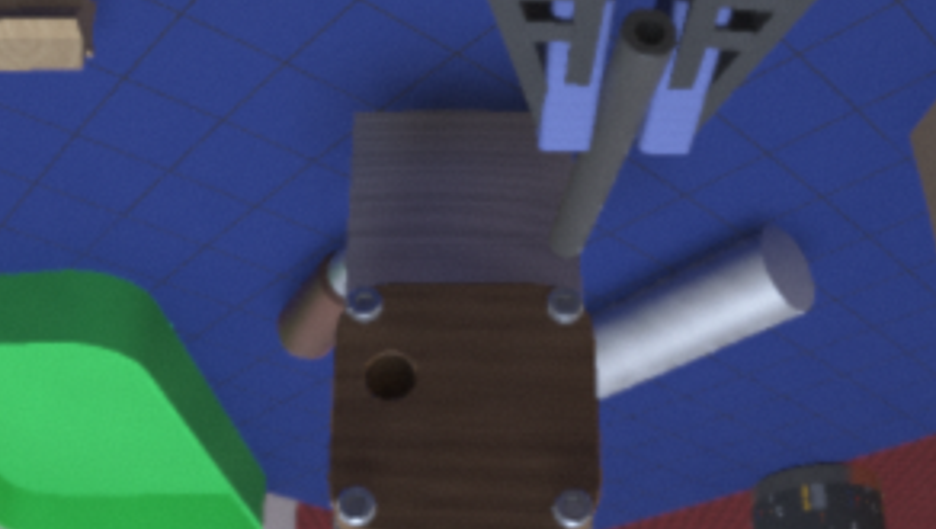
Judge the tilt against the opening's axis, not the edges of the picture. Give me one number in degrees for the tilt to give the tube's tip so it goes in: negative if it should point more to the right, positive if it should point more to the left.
-2°

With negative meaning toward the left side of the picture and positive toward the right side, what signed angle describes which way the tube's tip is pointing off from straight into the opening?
-2°

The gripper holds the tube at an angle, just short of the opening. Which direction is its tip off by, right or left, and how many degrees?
Left, 2 degrees

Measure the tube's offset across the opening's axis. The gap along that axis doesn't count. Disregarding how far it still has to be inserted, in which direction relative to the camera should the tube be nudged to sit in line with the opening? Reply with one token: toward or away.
toward

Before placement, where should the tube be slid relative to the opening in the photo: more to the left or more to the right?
It should be slid more to the left.

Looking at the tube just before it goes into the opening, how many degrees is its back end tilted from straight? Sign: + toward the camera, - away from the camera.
+15°

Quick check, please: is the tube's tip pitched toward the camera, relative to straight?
No
